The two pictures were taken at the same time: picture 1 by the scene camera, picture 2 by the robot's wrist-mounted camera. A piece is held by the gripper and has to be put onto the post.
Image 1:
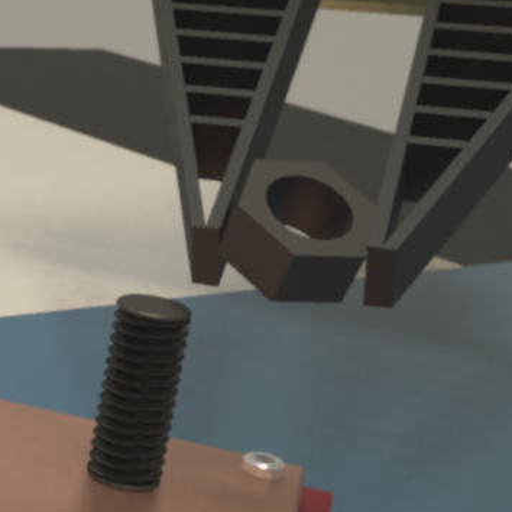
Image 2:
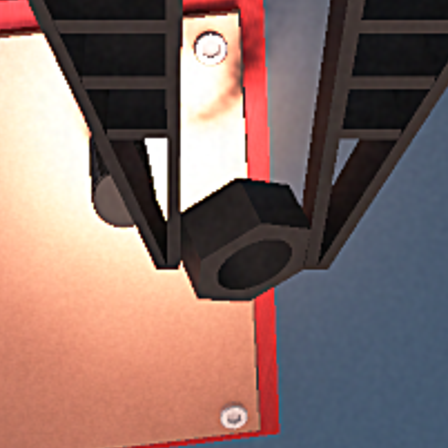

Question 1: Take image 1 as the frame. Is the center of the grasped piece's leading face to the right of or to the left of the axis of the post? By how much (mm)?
Right, 14.5 mm
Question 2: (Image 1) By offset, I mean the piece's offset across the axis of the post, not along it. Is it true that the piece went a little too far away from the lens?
No
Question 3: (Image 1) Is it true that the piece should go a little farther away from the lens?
Yes
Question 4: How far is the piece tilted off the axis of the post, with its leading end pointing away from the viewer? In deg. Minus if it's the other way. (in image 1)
29
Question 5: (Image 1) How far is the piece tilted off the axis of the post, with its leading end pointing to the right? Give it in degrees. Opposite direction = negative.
-11
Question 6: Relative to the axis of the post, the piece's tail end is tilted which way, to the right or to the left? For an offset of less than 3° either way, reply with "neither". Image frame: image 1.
Right
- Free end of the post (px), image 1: x=154, y=304
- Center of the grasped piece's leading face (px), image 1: x=284, y=255
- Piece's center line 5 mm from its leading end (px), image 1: x=299, y=227
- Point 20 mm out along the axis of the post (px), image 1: x=182, y=151
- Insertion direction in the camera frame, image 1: [-0.13, 0.96, 0.25]
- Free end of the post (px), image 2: x=124, y=199
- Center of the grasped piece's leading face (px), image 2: x=231, y=218
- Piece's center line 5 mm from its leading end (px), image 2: x=245, y=245
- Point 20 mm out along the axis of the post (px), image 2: x=132, y=261
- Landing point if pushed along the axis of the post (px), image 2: x=221, y=191
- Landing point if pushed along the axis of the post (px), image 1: x=270, y=329
